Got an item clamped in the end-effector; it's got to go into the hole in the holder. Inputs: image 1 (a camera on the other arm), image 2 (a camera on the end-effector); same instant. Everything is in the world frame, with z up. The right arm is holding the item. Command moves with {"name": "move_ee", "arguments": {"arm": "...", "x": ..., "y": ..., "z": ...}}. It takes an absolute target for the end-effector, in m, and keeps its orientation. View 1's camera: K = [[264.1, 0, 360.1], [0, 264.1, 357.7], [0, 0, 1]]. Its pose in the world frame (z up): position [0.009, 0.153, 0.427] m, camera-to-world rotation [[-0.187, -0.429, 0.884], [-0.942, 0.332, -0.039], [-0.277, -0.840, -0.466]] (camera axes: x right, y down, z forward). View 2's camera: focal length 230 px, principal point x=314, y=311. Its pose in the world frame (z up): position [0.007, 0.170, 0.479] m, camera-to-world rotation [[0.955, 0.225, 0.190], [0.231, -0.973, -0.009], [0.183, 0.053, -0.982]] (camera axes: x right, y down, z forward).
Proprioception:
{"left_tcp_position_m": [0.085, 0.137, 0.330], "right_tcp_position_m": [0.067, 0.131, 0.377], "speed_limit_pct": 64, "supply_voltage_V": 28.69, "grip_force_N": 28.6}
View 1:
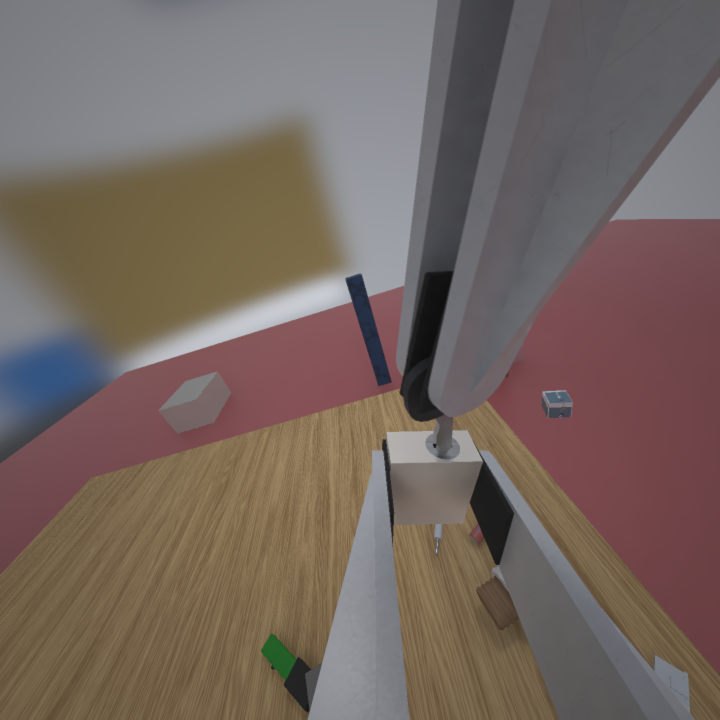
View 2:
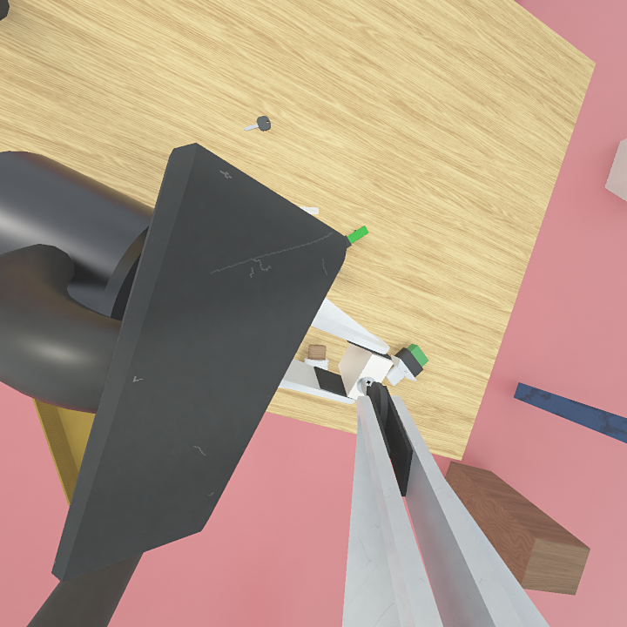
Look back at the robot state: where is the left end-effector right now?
[0.085, 0.137, 0.330]
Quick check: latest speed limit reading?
64%
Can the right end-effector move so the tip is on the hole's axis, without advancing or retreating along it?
{"name": "move_ee", "arguments": {"arm": "right", "x": 0.071, "y": 0.129, "z": 0.377}}
